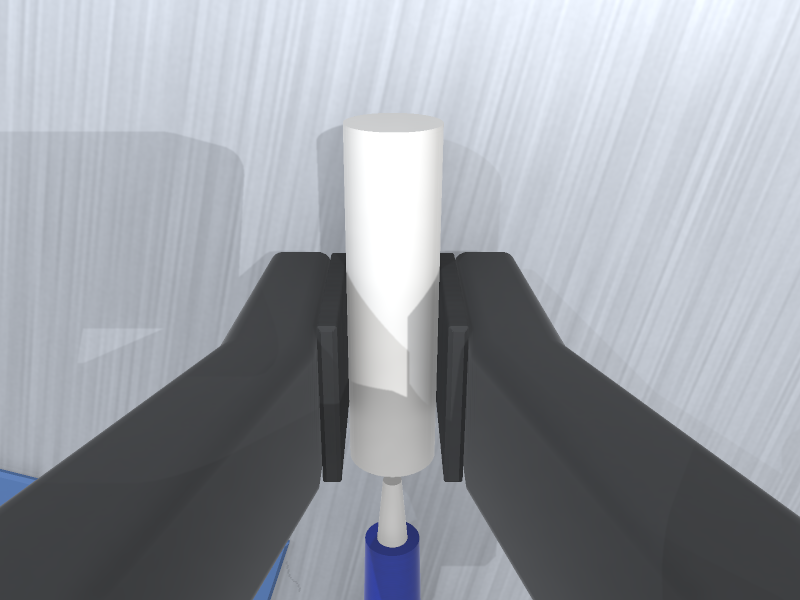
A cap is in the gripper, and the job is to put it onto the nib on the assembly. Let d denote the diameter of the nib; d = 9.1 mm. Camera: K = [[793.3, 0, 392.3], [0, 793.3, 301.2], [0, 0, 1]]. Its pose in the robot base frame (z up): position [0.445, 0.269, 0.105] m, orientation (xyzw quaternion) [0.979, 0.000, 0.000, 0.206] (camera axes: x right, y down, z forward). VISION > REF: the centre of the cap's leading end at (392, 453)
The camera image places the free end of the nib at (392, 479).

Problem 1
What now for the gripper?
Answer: It's lined up and straight, so guide it straight on.
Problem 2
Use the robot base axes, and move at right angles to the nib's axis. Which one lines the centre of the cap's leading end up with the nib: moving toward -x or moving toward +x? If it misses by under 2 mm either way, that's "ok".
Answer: ok
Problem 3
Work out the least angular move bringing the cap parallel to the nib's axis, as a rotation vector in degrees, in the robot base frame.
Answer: [0, 0, 0]
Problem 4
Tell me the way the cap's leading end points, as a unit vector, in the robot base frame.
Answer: [0.00, -1.00, 0.00]
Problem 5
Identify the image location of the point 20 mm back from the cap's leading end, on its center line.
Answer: (392, 326)
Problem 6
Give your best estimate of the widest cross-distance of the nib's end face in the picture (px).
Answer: 19
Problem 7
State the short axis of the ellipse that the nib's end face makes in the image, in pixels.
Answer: 11
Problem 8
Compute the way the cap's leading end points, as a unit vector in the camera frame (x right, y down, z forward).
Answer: [0.00, 0.91, 0.40]
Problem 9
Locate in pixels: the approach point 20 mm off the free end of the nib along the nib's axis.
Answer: (392, 357)
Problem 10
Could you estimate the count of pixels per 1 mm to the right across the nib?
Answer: 6.9
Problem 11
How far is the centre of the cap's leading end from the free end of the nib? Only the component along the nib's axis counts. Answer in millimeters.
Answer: 5 mm
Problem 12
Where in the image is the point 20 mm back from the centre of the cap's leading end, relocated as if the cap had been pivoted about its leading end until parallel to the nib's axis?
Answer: (392, 326)
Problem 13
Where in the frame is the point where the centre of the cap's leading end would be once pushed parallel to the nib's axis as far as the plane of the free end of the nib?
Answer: (392, 479)
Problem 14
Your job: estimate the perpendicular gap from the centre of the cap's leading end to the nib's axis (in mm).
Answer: 0
